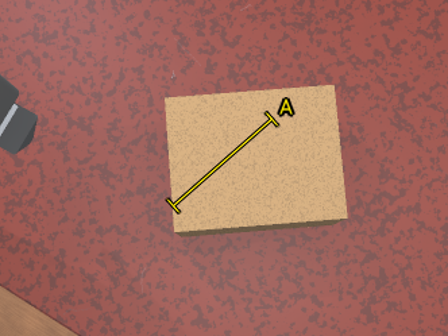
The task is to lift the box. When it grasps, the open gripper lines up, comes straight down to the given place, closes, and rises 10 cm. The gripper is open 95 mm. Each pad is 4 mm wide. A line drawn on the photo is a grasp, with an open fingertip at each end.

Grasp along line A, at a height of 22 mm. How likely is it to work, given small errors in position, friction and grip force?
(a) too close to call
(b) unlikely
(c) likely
b
